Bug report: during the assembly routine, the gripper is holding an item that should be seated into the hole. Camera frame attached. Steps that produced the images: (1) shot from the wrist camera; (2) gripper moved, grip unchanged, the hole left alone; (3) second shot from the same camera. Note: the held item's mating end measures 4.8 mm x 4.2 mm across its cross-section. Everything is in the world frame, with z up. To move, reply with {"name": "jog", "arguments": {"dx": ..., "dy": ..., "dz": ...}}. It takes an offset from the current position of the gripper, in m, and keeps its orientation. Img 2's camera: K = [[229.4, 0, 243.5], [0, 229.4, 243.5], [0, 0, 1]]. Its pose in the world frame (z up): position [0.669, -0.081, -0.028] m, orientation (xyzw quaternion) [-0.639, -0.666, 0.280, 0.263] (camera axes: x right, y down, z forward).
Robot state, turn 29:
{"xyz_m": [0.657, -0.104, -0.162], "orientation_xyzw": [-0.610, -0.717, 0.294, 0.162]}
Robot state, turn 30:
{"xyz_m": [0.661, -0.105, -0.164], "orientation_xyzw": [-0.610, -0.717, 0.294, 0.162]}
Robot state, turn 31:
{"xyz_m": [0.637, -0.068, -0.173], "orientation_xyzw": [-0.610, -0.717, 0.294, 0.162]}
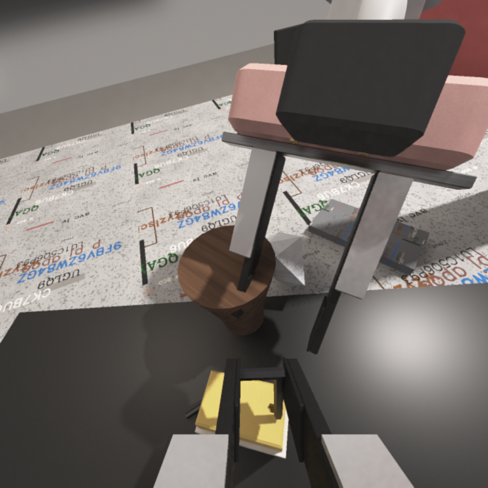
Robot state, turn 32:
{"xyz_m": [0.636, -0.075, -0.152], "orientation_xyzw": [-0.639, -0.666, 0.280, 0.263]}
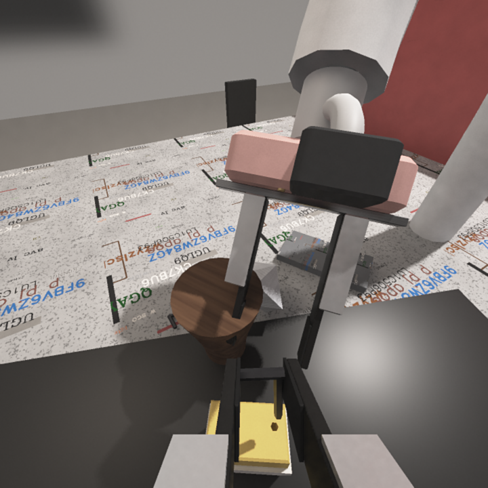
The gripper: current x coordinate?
0.636 m
